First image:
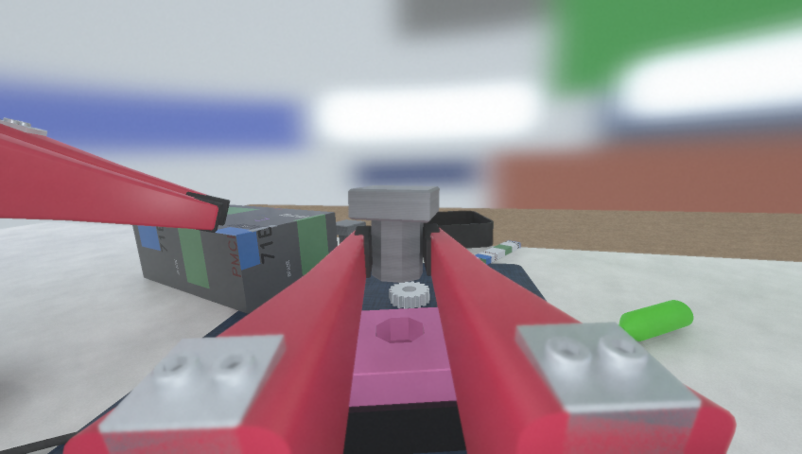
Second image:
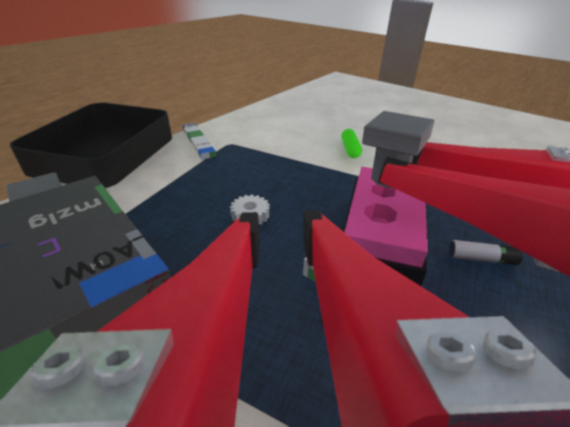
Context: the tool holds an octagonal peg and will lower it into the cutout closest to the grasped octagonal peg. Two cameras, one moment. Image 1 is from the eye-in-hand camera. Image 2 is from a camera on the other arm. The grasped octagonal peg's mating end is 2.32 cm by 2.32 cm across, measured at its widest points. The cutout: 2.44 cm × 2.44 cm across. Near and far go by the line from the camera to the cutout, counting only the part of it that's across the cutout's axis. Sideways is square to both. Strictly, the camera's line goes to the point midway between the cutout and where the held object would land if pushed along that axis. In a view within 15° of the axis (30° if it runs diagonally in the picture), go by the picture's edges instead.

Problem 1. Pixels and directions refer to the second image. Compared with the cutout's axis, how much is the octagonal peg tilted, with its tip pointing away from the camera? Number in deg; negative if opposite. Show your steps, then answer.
If it were straight, the octagonal peg would be seen about 60° from end-on
It's seen about 63° from end-on
Its upper end leans 63 - 60 = 3° away from the camera, so its tip points toward the camera
Final answer: -3
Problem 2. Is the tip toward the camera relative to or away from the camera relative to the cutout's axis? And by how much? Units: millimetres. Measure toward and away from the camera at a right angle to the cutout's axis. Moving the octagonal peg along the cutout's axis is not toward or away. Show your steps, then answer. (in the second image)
The second image: tip at [389, 179], cutout at [380, 213]
The first image: tip at [397, 273], cutout at [399, 329]
Let g be the gap along the axis, d the offset away from the second image's camera, and s the offset to the right in the second image
s ≈ 0.2 mm
In the second image it looks 24.4 mm out along the axis: 0.82 g + 0.57 d = 24.4
In the first image it looks -0.1 mm across the axis (right is positive): 1.0 d - 0.04 s = -0.1
Solving: g = 29.8 mm, d = -0.1 mm
Final answer: Toward, 0.1 mm
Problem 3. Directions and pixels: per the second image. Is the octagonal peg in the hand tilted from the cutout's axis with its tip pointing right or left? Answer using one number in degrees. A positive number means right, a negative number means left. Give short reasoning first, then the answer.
Tip at [389, 179]
30 mm back along its center line: [396, 139]
If it were straight, that would be at [398, 140]
The difference has a component of 1.7 px left
At about 1.58 px/mm, that's 1.7 / 1.58 = 1.1 mm
Its upper end leans asin(1.1 / 30) = 2° that way, so its tip points right
Final answer: 2
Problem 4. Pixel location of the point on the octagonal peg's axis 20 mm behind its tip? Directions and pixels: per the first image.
[397, 233]
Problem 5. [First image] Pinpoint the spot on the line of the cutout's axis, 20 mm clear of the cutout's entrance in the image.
[398, 292]
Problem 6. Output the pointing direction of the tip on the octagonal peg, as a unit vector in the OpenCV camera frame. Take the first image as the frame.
[-0.01, 0.98, 0.18]
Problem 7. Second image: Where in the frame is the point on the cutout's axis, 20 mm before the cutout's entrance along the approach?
[386, 191]
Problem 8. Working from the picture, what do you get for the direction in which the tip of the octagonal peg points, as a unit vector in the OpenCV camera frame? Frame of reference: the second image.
[0.00, 0.83, 0.56]
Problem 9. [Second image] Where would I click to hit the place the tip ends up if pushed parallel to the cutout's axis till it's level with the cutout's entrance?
[381, 213]
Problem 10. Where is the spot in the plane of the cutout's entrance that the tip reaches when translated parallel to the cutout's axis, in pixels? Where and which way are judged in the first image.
[399, 329]
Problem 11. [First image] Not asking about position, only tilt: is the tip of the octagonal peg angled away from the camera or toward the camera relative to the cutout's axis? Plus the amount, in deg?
Toward, 2°
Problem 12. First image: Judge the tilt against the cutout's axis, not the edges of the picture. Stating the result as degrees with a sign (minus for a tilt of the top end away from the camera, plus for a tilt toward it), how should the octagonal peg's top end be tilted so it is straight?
+2°
